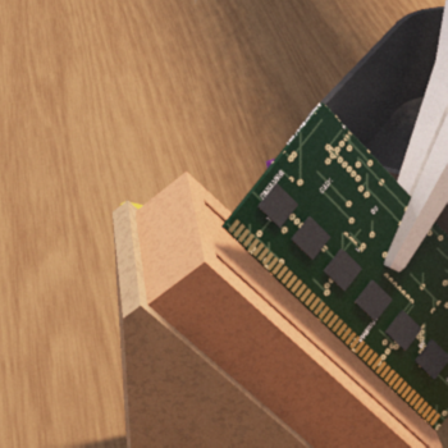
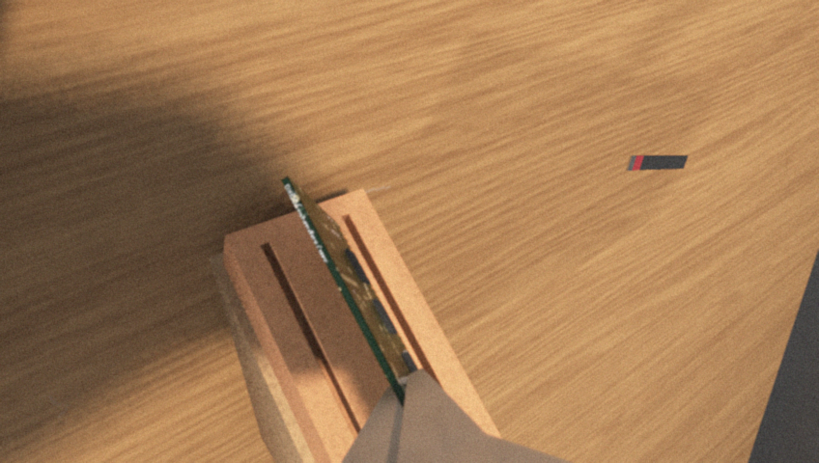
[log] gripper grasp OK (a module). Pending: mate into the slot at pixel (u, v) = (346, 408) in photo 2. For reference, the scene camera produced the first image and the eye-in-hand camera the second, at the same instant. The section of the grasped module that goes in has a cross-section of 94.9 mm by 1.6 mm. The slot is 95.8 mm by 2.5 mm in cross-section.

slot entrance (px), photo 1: [315, 303]
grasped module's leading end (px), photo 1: [333, 334]
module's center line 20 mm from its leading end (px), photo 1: [379, 276]
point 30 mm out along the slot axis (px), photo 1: [402, 242]
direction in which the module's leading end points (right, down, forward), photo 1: [-0.63, 0.76, -0.12]
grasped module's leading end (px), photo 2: [421, 380]
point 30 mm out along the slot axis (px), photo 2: [378, 384]
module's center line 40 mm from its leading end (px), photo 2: [397, 387]
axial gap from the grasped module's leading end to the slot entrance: 4 mm
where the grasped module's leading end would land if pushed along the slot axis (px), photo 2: [416, 383]
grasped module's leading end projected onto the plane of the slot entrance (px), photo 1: [322, 342]
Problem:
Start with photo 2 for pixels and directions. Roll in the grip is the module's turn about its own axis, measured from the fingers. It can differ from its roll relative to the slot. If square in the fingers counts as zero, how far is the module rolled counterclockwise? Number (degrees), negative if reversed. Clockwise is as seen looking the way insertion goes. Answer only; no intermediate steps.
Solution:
0.6
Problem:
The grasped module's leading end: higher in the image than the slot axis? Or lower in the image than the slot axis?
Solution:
higher
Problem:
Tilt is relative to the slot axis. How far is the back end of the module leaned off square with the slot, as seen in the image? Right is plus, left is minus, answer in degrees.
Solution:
-25.1°
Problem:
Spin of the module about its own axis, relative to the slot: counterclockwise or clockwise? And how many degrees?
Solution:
counterclockwise, 0.6 degrees
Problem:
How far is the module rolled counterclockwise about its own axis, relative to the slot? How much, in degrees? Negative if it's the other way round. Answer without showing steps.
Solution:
0.6
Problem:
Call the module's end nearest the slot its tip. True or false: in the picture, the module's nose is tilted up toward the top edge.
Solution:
True
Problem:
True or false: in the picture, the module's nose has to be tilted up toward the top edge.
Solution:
False
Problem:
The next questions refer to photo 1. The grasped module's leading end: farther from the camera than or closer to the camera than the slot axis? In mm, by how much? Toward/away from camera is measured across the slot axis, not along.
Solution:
closer, 17 mm
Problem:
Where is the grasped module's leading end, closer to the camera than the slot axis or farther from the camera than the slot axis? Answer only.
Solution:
closer
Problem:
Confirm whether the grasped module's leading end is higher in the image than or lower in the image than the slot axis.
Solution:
lower
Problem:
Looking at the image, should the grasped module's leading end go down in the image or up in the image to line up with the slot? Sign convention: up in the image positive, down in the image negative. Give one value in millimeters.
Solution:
9
